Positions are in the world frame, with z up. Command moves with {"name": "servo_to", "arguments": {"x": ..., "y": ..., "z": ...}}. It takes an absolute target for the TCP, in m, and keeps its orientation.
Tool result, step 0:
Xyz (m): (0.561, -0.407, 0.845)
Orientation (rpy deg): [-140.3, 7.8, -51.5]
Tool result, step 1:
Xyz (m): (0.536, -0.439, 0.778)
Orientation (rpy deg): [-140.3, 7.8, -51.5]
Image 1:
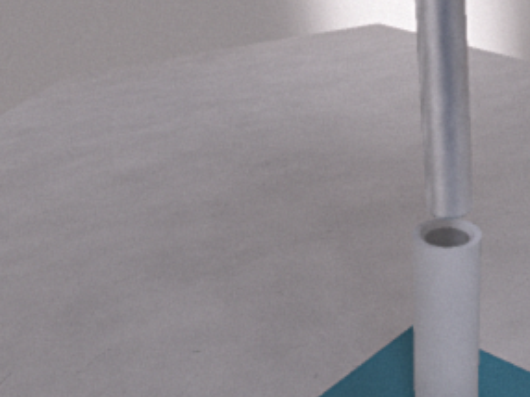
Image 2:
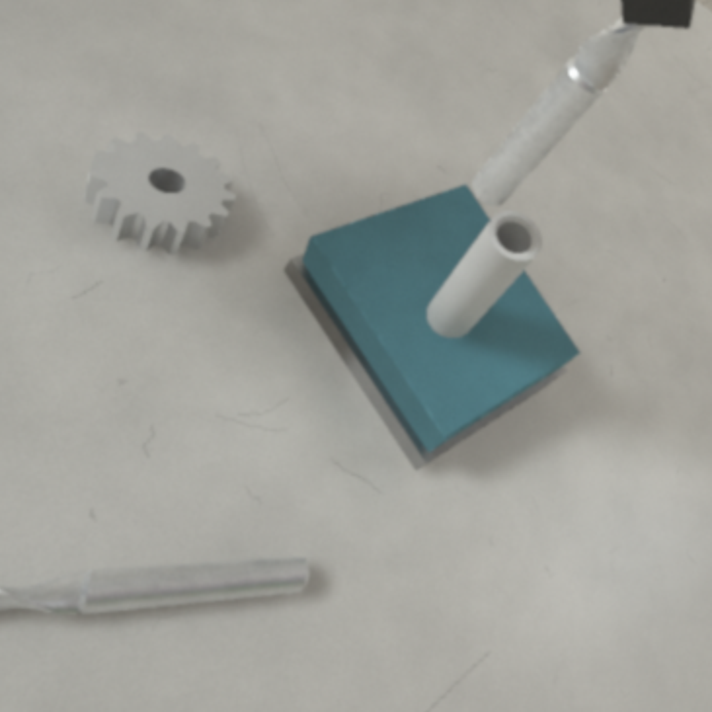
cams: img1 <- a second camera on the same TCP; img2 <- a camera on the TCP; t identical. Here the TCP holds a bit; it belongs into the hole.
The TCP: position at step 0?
(0.561, -0.407, 0.845)

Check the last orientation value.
[-140.3, 7.8, -51.5]

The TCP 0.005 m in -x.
{"name": "servo_to", "arguments": {"x": 0.531, "y": -0.439, "z": 0.778}}
